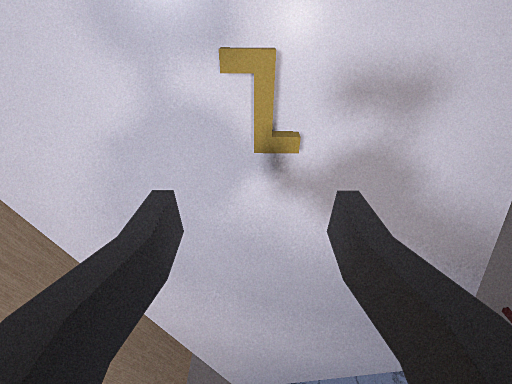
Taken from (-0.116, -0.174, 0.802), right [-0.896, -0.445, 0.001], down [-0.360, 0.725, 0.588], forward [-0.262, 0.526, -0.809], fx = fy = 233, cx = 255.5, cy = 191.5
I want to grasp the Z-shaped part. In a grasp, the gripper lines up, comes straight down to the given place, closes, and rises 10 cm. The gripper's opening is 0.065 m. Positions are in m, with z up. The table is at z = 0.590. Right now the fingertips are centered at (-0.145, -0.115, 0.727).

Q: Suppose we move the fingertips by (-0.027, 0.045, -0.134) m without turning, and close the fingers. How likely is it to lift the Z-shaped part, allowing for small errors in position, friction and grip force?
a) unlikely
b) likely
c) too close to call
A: a

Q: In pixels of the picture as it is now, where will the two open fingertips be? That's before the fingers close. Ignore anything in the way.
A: (228, 164) and (291, 164)

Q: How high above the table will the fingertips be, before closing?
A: 0.003 m

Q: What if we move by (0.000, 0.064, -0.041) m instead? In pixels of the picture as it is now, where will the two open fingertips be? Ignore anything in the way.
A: (170, 235) and (261, 235)

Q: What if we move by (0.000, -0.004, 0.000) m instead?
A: (182, 205) and (338, 205)

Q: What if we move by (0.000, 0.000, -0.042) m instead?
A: (198, 164) and (312, 164)

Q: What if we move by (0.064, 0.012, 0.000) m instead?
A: (6, 177) and (176, 177)
